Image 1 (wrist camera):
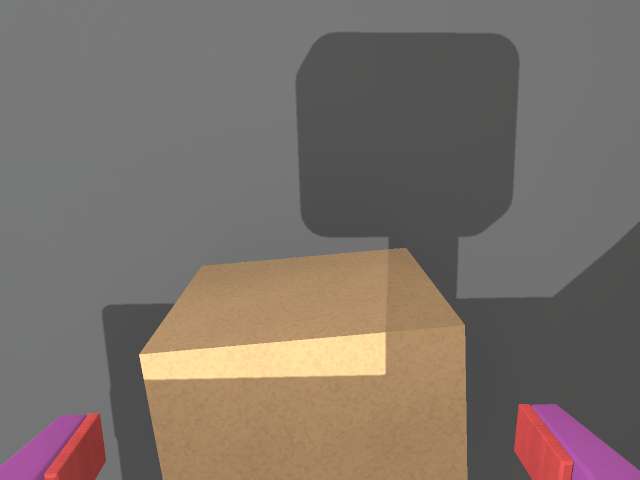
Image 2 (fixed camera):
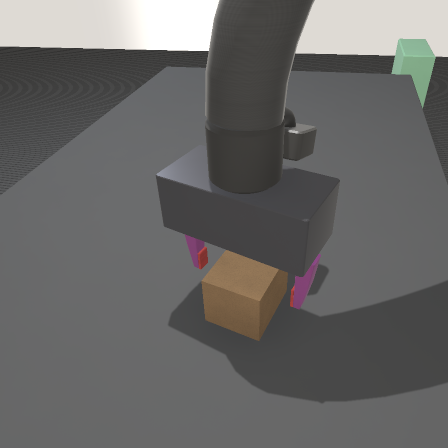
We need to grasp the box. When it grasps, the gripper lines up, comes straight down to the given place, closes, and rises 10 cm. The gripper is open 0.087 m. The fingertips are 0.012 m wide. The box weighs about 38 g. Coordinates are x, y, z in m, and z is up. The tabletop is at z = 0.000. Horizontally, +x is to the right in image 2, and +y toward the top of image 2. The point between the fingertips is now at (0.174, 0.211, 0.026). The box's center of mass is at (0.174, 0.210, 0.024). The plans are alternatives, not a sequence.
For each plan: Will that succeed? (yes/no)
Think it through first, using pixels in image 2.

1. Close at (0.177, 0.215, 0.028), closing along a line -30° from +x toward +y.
Open fingertips: (208, 262) and (297, 295)
Their height above the table: 0.028 m
Way in: clear.
The fingers overlap it by 0.019 m from their tips.
Width at the pads: 0.051 m
Once gripped, the pads press on it head-on.
Weight: about 38 g
Center of mass: (247, 286), 0.006 m horizontally from the middle of where it's gripped
The pads can hold that.
Answer: yes

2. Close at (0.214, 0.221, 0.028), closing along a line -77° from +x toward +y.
Open fingertips: (275, 242) and (310, 308)
Their height above the table: 0.028 m
Way in: clear.
The fingers overlap it by 0.020 m from their tips.
They meet a corner or a slope.
That's too steep for friction to hold.
Answer: no

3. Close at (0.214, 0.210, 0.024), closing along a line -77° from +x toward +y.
Open fingertips: (276, 253) and (313, 323)
Their height above the table: 0.024 m
Way in: clear.
The fingers overlap it by 0.023 m from their tips.
They meet a corner or a slope.
That's too steep for friction to hold.
Answer: no

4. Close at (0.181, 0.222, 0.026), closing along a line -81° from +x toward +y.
Open fingertips: (244, 243) and (265, 310)
Their height above the table: 0.026 m
Way in: a finger hits the box at (259, 294).
Answer: no

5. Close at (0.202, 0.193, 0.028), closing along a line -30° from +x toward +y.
Open fingertips: (236, 278) and (333, 315)
Their height above the table: 0.028 m
Way in: a finger hits the box at (238, 258).
Answer: no

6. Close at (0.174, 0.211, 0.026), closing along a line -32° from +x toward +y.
Open fingertips: (204, 266) and (292, 301)
Their height above the table: 0.026 m
Way in: clear.
The fingers overlap it by 0.021 m from their tips.
Width at the pads: 0.051 m
Once gripped, the pads press on it head-on.
Weight: about 38 g
Center of mass: (247, 286), 0.001 m horizontally from the middle of where it's gripped
The pads can hold that.
Answer: yes

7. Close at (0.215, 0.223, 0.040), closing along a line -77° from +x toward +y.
Open fingertips: (277, 231) and (313, 296)
Their height above the table: 0.040 m
Way in: clear.
The fingers overlap it by 0.008 m from their tips.
They meet a corner or a slope.
That's too steep for friction to hold.
Answer: no

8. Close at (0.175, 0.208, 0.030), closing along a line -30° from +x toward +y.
Open fingertips: (205, 266) and (295, 300)
Their height above the table: 0.030 m
Way in: clear.
The fingers overlap it by 0.018 m from their tips.
Width at the pads: 0.050 m
Once gripped, the pads press on it head-on.
Weight: about 38 g
Center of mass: (247, 286), 0.001 m horizontally from the middle of where it's gripped
The pads can hold that.
Answer: yes
